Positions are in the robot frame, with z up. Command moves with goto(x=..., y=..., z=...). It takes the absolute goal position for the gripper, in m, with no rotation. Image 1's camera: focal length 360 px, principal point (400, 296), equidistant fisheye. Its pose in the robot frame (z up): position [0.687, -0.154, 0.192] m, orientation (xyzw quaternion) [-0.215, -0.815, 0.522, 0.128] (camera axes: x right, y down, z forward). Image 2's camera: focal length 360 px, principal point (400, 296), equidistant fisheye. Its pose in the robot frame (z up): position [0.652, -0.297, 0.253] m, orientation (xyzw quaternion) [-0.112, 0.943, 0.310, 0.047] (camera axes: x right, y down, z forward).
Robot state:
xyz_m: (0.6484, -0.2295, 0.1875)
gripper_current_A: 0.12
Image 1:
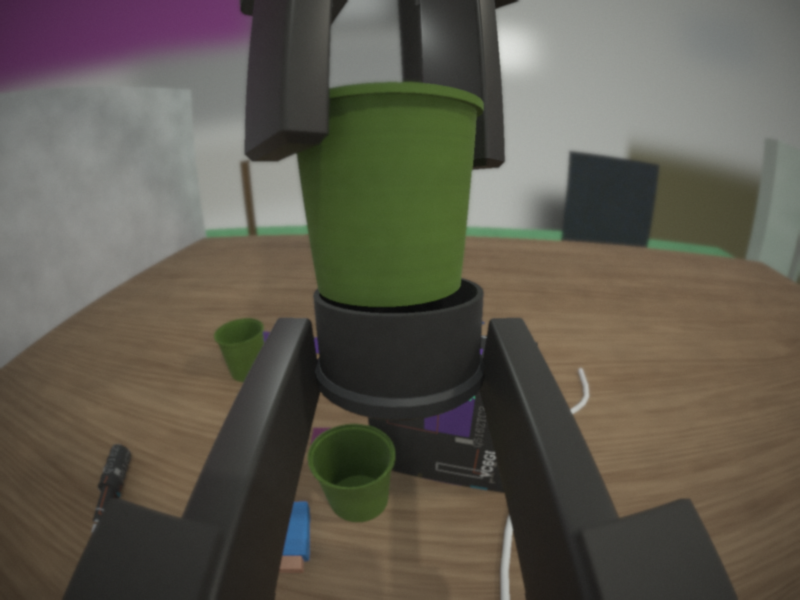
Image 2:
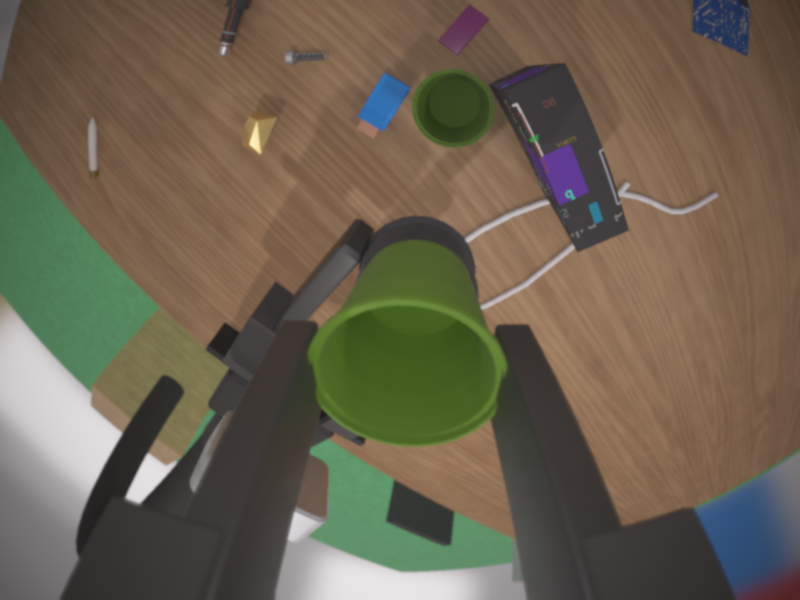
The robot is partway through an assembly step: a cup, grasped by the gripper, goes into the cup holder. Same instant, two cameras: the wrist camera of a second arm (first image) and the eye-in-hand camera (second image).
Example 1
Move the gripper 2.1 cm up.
goto(x=0.6484, y=-0.2295, z=0.2085)
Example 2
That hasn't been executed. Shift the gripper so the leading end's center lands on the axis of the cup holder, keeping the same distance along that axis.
goto(x=0.6477, y=-0.2260, z=0.1879)
